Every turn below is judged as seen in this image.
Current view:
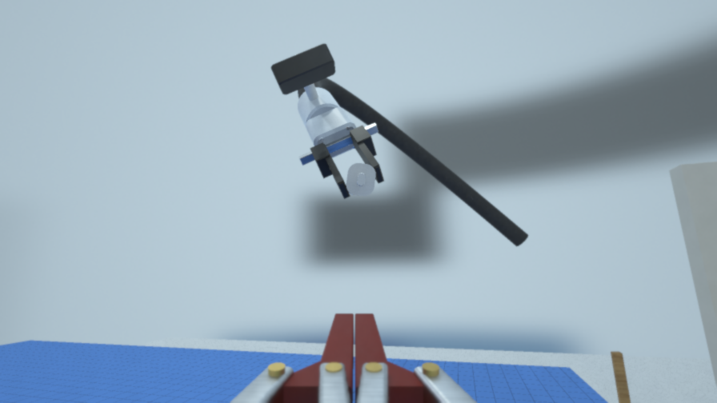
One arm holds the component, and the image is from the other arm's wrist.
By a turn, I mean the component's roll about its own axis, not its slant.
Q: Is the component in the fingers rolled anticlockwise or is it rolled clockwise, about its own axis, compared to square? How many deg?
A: Clockwise, 31°
